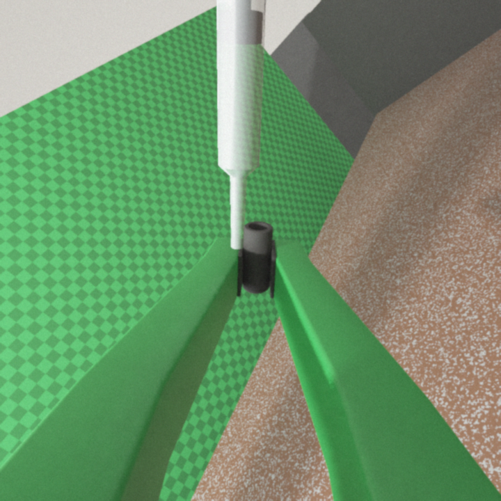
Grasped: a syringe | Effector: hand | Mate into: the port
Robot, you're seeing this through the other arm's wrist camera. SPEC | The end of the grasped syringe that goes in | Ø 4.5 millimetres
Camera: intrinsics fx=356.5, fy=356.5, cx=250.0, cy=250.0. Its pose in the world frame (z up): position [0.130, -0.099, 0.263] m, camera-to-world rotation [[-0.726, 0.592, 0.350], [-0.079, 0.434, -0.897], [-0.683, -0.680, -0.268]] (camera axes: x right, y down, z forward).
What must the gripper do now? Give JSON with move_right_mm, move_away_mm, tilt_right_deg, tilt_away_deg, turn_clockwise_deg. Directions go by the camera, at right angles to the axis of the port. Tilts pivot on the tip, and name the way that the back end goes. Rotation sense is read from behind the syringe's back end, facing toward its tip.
{"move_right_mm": 6.6, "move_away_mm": 16.7, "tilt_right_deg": 0, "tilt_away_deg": 0, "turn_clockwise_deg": 0}
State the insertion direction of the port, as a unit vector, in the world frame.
[0.71, -0.01, -0.71]
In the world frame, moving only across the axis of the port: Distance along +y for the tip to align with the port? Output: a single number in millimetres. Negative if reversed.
-17
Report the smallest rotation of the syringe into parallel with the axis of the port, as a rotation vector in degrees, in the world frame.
[0, 0, 0]
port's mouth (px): (258, 226)
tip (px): (237, 246)
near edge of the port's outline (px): (258, 230)
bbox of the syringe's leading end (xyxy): [231, 243, 243, 249]
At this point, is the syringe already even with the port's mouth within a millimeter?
yes
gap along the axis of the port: 0 mm
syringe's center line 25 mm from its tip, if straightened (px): (238, 163)
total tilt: 0 degrees
